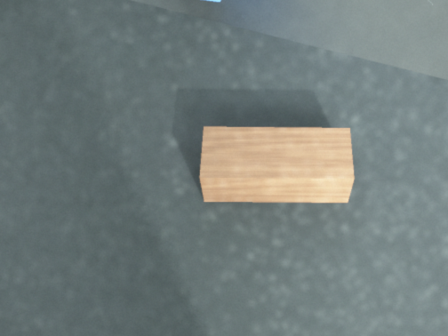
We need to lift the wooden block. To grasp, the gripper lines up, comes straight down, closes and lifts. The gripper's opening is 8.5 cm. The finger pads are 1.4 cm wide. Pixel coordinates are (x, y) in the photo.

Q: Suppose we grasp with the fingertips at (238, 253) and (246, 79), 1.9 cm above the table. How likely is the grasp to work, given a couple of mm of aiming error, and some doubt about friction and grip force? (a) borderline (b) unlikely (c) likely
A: a
